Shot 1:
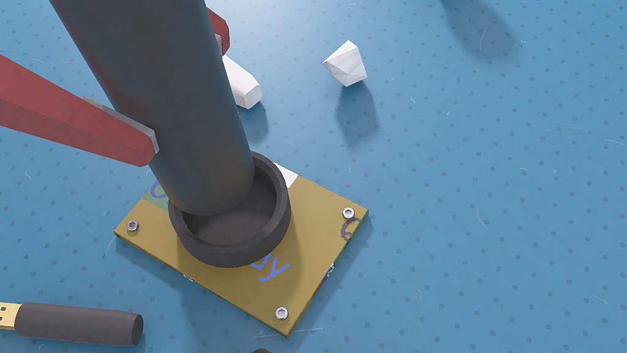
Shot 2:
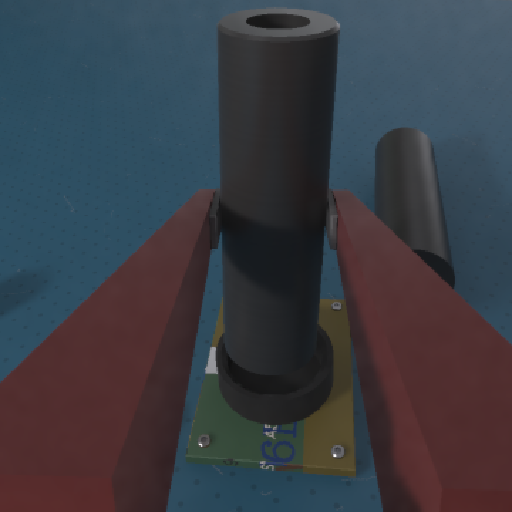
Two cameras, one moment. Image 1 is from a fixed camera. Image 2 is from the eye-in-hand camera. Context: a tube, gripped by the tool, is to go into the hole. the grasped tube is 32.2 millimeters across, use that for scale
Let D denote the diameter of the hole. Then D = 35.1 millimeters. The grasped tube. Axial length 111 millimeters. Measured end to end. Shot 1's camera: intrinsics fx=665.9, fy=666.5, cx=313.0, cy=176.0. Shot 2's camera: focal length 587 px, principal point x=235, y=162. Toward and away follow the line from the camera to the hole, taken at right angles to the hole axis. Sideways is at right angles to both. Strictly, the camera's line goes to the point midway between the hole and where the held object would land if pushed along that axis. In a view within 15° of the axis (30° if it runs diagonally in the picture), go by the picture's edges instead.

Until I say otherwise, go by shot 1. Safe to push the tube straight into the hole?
Not yet. Swing the tube's top 4.2 degrees away from the viewer, pivoting on its tip. Shift the tube 3.2 mm to the right and 4.8 mm toward the viewer. Then guide it straight in.
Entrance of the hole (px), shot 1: x=227, y=198
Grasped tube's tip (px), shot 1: x=208, y=173
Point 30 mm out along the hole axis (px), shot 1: x=211, y=151
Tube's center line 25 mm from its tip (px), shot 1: x=192, y=136
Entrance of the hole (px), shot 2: x=273, y=351
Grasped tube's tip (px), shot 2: x=270, y=339
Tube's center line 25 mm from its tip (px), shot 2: x=271, y=282
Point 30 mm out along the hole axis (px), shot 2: x=269, y=289
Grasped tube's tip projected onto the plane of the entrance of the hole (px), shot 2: x=271, y=363
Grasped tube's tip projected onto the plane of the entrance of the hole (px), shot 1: x=215, y=190
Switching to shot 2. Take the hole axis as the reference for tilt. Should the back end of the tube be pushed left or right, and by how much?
Left, 4.0°
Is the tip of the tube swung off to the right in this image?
No.
